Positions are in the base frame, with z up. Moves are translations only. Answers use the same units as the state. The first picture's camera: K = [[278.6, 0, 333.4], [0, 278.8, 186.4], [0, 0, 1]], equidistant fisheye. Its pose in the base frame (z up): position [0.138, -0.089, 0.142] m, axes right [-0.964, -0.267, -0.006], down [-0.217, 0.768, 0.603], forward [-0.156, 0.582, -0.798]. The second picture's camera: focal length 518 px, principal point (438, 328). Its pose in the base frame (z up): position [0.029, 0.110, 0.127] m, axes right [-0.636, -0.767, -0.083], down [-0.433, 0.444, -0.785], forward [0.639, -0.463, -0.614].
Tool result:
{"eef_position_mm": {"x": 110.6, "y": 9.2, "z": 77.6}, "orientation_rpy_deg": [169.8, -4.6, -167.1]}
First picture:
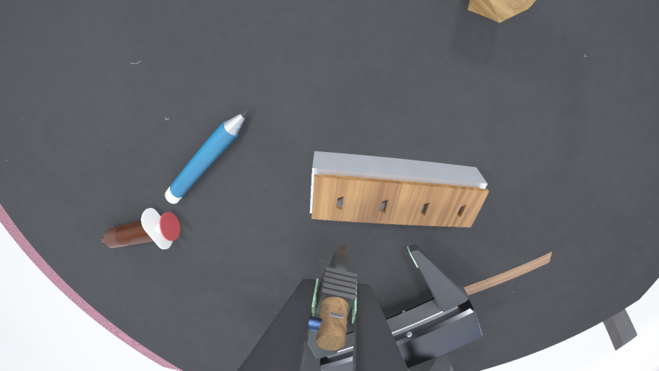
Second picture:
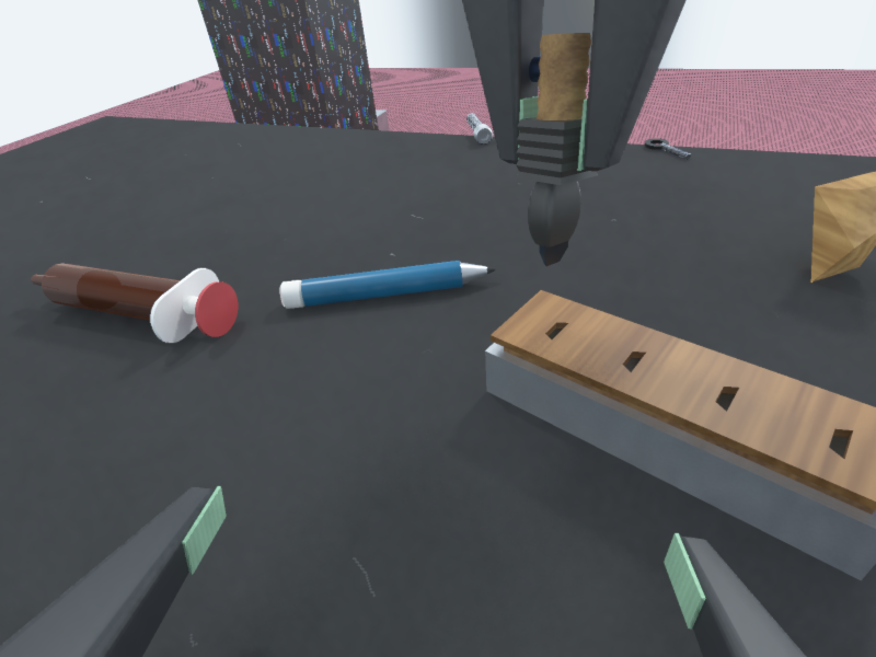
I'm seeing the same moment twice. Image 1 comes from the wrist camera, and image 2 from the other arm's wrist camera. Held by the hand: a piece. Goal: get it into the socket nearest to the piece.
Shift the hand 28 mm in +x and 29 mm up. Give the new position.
{"x": 138.6, "y": 9.2, "z": 106.6}
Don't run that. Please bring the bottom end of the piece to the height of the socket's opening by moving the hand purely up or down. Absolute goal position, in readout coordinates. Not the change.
{"x": 110.6, "y": 9.2, "z": 50.0}
